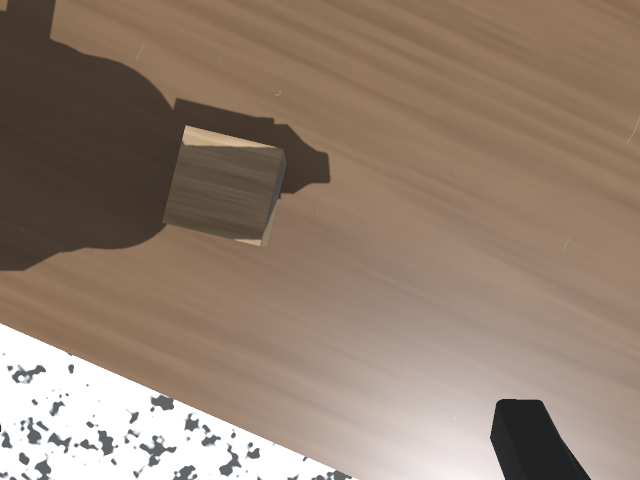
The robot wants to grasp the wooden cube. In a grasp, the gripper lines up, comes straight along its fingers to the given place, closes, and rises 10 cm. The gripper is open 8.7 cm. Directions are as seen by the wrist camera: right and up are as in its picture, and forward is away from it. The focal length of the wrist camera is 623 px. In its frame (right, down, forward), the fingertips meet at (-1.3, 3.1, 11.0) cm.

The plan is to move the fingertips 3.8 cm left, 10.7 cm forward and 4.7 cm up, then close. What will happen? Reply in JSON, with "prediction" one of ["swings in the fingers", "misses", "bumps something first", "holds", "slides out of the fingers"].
{"prediction": "holds"}

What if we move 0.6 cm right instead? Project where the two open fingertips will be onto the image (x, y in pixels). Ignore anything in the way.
(30, 410) and (523, 419)

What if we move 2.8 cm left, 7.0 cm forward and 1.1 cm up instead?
(26, 307) and (328, 313)
